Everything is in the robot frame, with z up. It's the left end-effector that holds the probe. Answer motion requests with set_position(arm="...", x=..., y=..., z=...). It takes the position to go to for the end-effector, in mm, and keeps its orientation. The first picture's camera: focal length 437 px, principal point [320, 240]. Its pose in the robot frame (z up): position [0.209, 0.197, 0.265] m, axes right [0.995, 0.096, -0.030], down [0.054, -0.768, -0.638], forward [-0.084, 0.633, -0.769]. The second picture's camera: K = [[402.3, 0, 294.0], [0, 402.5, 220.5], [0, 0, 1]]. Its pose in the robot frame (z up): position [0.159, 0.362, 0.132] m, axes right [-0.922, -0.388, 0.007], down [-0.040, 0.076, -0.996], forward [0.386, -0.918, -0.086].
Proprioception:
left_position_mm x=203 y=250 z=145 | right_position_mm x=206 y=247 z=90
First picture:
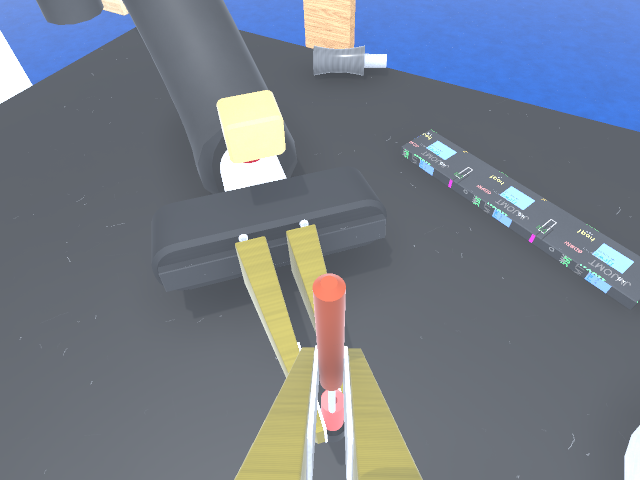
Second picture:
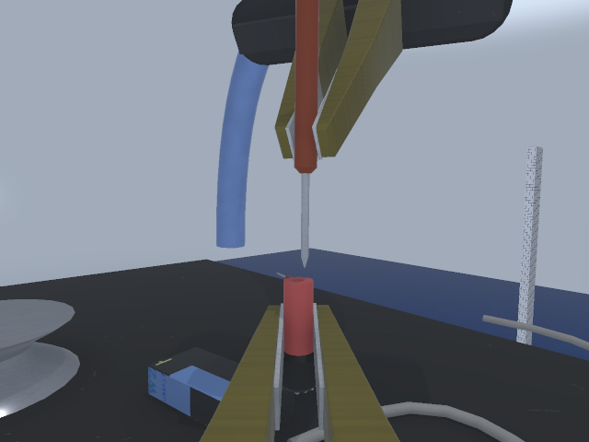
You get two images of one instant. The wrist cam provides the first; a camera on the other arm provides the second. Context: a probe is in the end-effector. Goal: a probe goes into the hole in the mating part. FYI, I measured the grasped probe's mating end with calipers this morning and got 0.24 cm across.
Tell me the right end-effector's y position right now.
247 mm

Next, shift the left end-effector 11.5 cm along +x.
set_position(arm="left", x=318, y=250, z=145)

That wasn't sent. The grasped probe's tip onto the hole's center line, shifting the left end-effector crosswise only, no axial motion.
set_position(arm="left", x=203, y=255, z=145)
